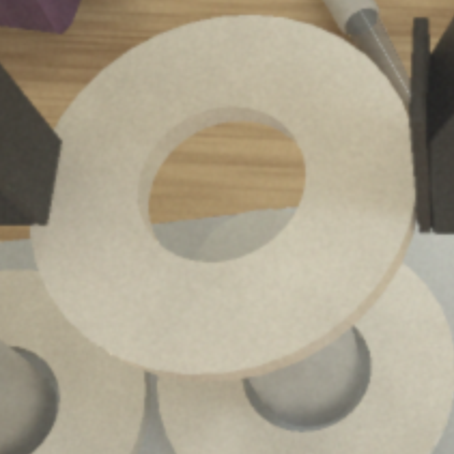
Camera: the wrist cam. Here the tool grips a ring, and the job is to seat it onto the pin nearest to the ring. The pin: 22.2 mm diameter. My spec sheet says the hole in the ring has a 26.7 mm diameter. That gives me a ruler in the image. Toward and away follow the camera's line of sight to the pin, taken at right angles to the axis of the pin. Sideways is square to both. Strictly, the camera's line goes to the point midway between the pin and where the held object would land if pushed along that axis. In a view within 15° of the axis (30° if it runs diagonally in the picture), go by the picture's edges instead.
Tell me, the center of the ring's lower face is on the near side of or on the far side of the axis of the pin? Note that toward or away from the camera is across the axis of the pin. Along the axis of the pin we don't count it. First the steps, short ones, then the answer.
Lower end at [230, 194], pin at [262, 271]
Gap along the axis ≈ 5.0 mm
Pushed straight on, it lands at [236, 209]
Its miss has a component of 67.2 px to the far side
Scale that way ≈ 5.53 px/mm
Offset = 67.2 / 5.53 = 12.2 mm
=> far side
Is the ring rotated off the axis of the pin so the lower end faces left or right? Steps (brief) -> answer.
Lower end at [230, 194]
10 mm back along its center line: [209, 165]
If it were straight, that would be at [215, 162]
The difference has a component of 6.9 px left
At about 6.81 px/mm, that's 6.9 / 6.81 = 1.0 mm
Its top leans asin(1.0 / 10) = 6° that way, so its lower end points right
=> right
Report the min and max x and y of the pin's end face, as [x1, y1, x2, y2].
[193, 209, 332, 336]
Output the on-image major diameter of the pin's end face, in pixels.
141 px
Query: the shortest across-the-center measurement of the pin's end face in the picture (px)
125 px
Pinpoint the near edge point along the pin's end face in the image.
[289, 330]
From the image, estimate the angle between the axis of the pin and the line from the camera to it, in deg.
26°
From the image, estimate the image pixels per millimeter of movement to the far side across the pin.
5.7
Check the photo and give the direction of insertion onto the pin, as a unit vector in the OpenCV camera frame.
[0.01, 0.39, 0.92]
